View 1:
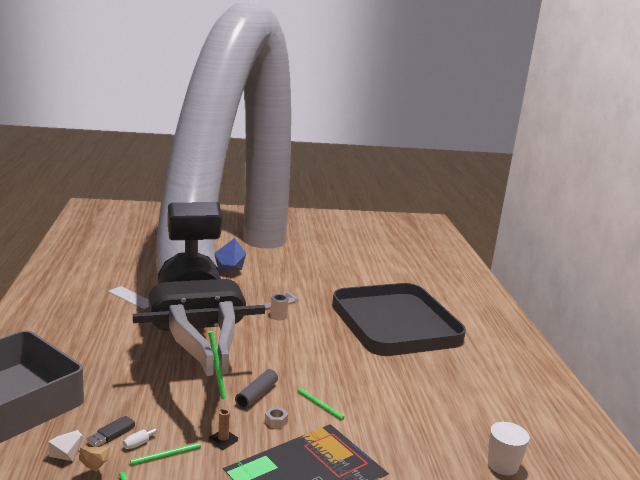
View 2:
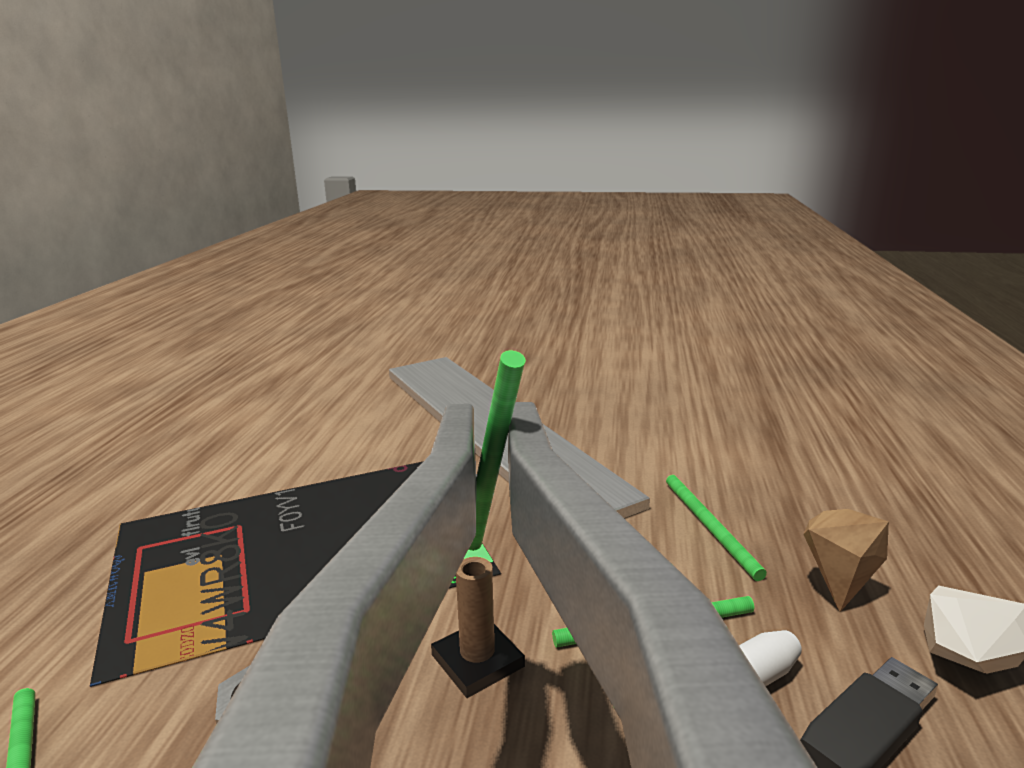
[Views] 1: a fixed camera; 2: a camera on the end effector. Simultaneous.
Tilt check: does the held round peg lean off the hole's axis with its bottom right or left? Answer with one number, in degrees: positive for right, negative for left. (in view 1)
13

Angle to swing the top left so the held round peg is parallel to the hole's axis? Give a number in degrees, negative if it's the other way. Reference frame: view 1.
-13

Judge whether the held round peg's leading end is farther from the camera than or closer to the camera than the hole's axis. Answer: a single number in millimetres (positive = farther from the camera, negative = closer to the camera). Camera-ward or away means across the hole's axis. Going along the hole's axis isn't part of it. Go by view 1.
4.3

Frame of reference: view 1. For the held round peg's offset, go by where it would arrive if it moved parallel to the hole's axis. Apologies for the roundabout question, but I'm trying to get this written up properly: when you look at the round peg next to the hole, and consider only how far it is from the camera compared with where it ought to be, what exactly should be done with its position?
Move it closer to the camera

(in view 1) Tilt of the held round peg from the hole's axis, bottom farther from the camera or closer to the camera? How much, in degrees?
18 degrees closer

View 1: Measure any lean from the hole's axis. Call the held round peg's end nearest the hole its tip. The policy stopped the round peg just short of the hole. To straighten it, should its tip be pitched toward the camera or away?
Its tip should be pitched away from the camera.
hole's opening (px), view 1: (224, 411)
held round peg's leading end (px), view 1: (224, 398)
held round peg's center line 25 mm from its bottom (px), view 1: (218, 371)
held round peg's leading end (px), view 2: (472, 542)
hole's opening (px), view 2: (473, 567)
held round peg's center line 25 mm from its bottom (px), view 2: (486, 479)
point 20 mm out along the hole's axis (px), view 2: (471, 502)
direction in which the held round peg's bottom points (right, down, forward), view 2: [-0.16, 0.72, 0.67]
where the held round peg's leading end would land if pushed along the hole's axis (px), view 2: (474, 578)
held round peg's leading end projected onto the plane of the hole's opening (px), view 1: (223, 408)

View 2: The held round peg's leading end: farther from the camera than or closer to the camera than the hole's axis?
closer

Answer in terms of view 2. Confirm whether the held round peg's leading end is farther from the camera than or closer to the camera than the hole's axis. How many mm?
4.4 mm closer
